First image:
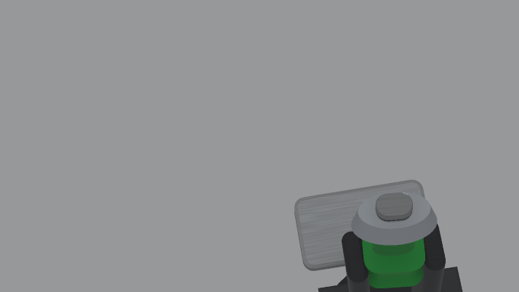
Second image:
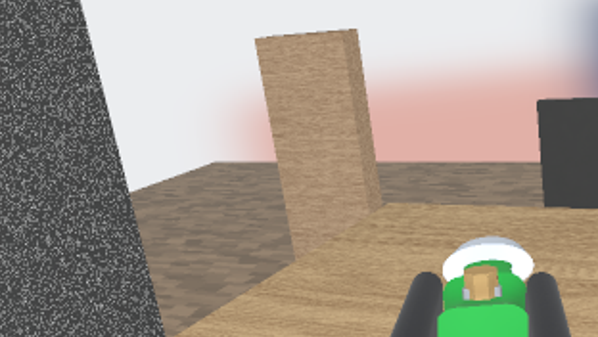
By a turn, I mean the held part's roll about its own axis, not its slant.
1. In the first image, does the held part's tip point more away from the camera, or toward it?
Toward
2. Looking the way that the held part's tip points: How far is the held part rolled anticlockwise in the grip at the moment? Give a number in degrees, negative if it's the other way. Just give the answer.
5
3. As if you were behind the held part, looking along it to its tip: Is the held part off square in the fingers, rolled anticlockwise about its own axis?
Yes
